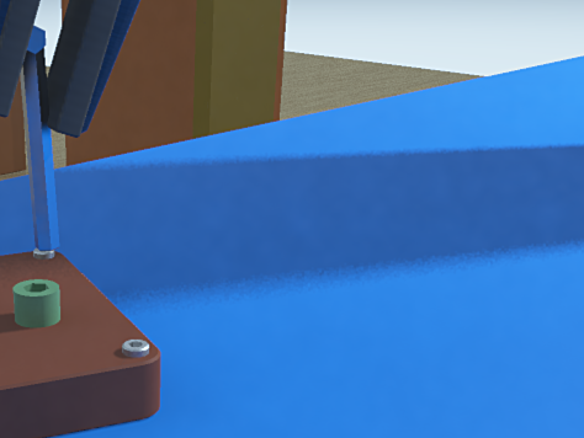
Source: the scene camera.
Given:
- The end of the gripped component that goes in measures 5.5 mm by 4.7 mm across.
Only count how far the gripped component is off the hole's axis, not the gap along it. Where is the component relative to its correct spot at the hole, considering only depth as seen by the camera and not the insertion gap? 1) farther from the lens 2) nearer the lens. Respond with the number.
2
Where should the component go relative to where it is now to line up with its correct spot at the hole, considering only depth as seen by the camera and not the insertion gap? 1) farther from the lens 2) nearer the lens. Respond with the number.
1
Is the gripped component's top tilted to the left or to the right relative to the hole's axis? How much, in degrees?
Left, 2.2 deg
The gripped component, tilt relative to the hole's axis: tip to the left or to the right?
Right
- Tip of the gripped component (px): (47, 247)
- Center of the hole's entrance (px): (36, 287)
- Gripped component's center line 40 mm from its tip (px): (31, 56)
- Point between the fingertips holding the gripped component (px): (21, 119)
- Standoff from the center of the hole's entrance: 10.0 mm
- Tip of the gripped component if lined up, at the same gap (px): (34, 245)
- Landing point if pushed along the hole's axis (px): (49, 290)
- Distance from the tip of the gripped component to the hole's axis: 3.7 mm
